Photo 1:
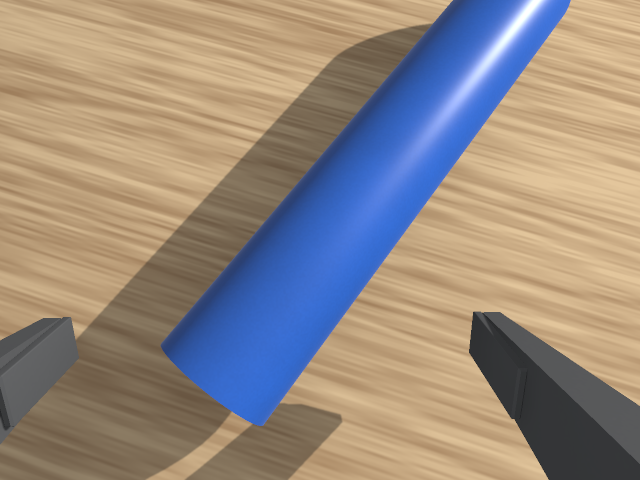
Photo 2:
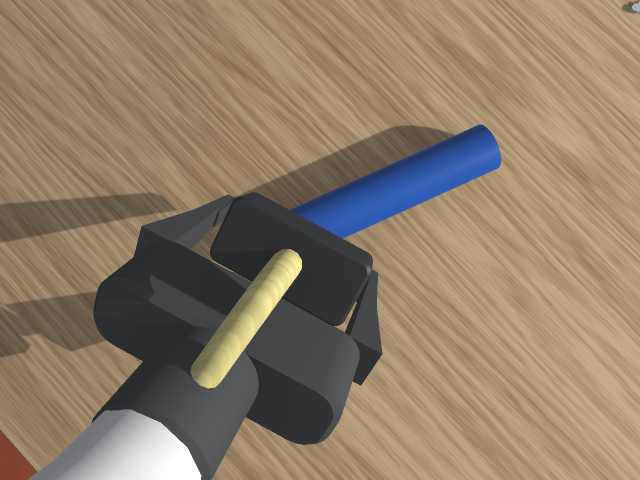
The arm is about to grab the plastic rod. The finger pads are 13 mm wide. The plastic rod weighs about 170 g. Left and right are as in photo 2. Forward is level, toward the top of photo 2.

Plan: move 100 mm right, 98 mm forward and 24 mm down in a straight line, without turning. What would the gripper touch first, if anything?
The plastic rod
